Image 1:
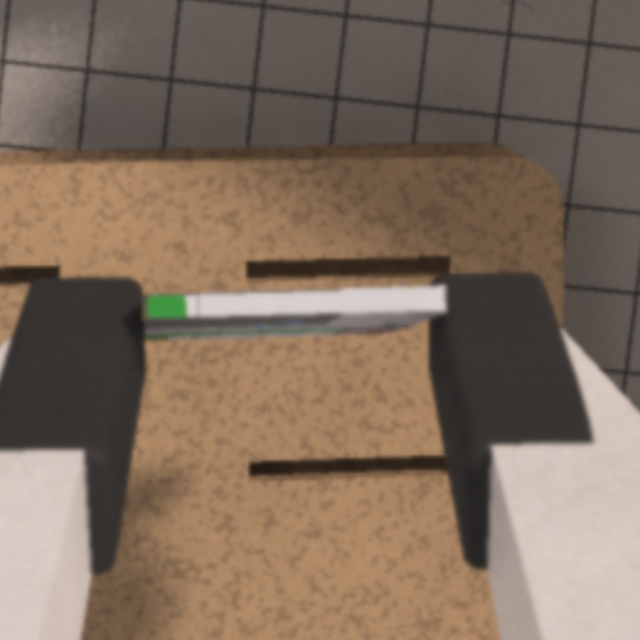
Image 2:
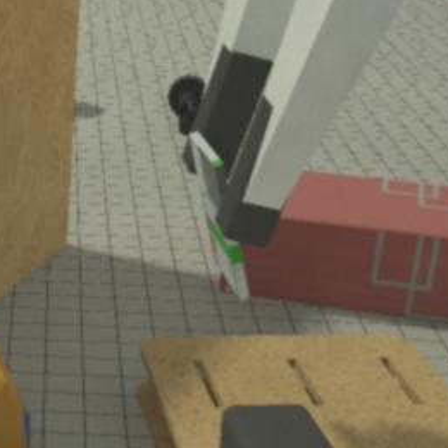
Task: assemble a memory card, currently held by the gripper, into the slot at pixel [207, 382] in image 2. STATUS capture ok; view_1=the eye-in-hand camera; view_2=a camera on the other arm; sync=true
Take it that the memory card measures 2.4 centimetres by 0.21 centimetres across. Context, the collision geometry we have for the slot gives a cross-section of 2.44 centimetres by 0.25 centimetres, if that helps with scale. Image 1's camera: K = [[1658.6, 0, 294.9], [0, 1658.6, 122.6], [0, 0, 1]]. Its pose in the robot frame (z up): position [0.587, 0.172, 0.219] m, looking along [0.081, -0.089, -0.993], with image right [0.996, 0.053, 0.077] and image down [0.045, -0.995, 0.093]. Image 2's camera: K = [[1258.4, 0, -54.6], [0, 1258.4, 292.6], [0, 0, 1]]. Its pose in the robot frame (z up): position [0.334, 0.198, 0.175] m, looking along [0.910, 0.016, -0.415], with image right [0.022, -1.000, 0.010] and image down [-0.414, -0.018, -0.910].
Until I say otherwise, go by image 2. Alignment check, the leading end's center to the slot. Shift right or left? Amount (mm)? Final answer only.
3 mm left
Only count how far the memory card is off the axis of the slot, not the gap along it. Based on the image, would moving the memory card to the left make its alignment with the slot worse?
No
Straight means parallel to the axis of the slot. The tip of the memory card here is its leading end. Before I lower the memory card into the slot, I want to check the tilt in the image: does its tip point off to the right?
Yes
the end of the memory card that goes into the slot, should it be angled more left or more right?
left
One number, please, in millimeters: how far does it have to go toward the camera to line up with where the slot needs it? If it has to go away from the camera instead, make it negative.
-11 mm
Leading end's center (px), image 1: (267,326)
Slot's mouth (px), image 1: (348,268)
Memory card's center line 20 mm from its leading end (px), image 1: (284,313)
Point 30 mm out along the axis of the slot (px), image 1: (381,322)
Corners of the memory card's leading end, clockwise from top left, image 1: (144,319), (388,312), (389,334), (145,341)
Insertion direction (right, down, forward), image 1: [-0.08, -0.09, 0.99]
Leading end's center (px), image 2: (231,278)
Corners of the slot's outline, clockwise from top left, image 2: (192,359), (201,359), (224,407), (214,407)
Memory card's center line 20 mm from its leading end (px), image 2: (215,198)
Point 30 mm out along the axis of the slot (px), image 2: (220,271)
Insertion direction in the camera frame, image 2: [-0.01, 0.91, 0.41]
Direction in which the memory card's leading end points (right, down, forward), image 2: [0.26, 0.88, 0.39]
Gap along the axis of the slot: 33 mm
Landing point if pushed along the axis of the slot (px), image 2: (216,406)
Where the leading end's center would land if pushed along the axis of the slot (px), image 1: (250,266)
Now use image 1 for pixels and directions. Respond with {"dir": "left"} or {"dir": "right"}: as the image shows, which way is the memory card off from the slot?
{"dir": "left"}
